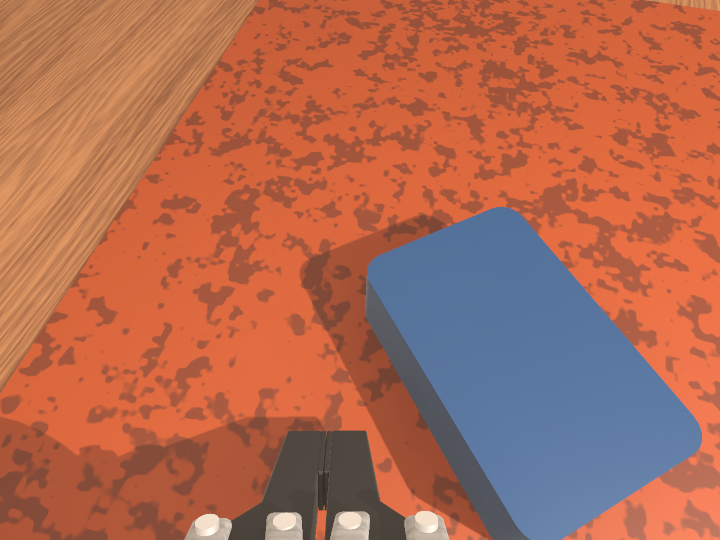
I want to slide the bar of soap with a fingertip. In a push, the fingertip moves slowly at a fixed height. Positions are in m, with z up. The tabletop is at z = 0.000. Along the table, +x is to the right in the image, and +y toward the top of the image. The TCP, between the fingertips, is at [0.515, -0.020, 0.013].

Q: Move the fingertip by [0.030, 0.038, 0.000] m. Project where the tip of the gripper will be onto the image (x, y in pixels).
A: [424, 327]

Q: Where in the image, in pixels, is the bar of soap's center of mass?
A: [507, 361]

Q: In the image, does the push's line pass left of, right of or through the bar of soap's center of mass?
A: Left of it

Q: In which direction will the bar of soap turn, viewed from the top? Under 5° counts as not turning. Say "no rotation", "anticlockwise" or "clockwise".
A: clockwise
